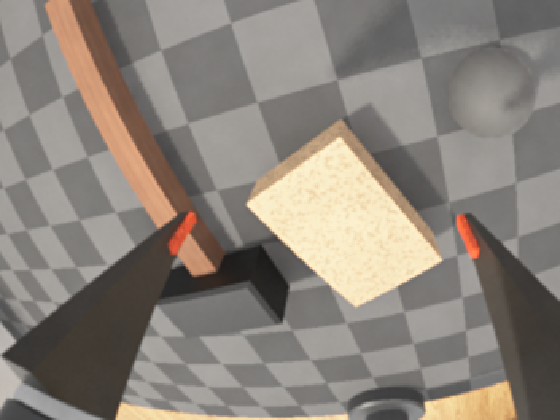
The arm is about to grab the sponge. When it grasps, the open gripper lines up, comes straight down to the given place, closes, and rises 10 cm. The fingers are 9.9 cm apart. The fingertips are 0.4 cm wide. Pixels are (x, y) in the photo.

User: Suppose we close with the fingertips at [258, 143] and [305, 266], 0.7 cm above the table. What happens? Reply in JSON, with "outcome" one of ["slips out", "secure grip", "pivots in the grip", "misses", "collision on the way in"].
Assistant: {"outcome": "slips out"}
